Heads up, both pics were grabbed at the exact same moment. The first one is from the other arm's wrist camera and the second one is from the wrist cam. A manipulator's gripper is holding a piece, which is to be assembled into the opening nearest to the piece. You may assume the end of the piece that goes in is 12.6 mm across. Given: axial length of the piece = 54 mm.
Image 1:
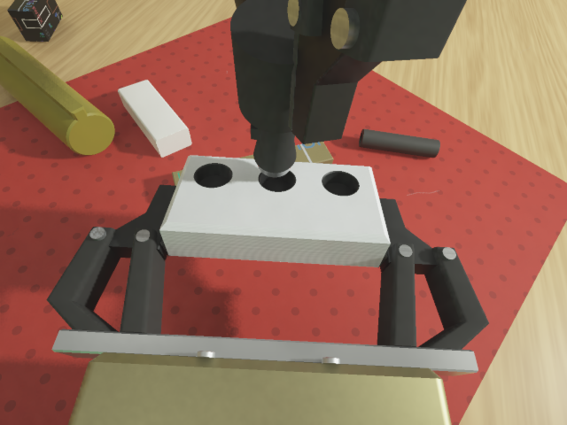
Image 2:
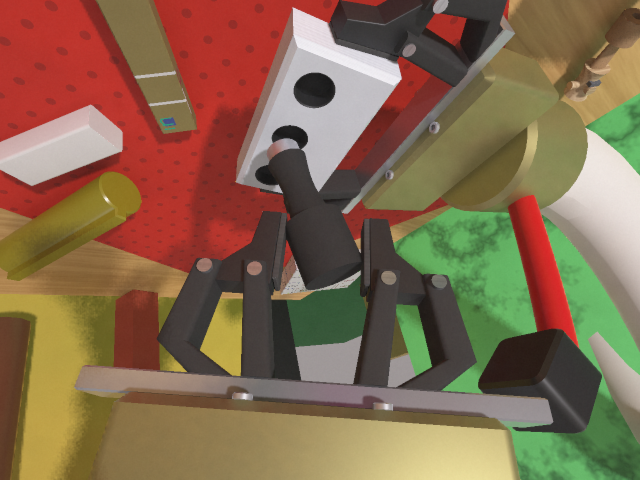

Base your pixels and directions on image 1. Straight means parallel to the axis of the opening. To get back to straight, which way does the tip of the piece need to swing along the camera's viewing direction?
Toward the camera
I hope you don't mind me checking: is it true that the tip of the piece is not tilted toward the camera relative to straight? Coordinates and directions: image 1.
Yes
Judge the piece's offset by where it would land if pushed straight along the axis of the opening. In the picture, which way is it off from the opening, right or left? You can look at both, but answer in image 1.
left
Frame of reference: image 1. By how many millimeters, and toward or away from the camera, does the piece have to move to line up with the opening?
2.9 mm toward the camera.
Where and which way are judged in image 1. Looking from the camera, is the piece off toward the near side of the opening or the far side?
Far side
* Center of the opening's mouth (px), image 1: (277, 178)
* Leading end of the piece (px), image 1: (274, 163)
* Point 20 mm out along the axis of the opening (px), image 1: (279, 132)
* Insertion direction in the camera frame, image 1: [-0.06, 0.67, 0.74]
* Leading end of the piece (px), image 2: (281, 149)
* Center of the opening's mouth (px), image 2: (290, 139)
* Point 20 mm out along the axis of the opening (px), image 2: (290, 179)
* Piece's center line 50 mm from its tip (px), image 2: (331, 265)
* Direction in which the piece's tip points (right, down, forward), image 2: [-0.37, -0.87, 0.32]
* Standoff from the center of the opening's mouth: 5.0 mm
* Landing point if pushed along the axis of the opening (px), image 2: (281, 139)
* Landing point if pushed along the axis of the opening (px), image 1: (274, 173)
